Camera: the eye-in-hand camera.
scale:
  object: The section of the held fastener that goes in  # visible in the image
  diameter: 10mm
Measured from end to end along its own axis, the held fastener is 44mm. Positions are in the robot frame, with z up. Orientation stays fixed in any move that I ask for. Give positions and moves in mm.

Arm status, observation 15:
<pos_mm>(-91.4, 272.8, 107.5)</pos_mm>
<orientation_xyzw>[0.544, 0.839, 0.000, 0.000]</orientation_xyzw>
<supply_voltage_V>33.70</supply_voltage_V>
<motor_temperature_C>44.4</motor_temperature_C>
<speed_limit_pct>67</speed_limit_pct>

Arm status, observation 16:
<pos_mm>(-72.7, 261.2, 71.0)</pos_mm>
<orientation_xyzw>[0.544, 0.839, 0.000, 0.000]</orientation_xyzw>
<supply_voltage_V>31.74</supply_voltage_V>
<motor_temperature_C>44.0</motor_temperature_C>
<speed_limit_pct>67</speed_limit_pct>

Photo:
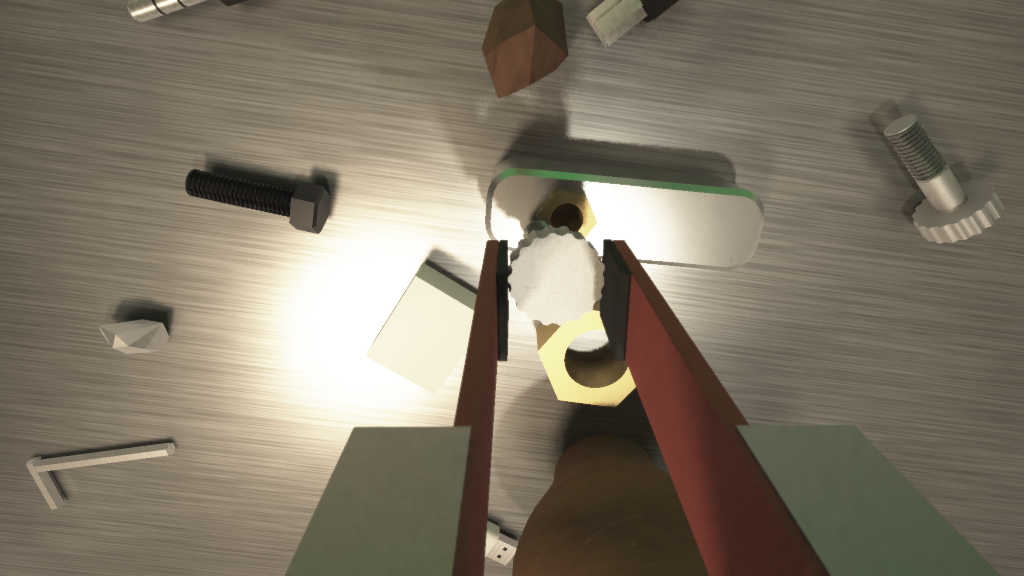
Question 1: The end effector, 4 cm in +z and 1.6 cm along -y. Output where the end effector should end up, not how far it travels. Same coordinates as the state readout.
(-72.7, 245.2, 111.0)
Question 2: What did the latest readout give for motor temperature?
44.0 C
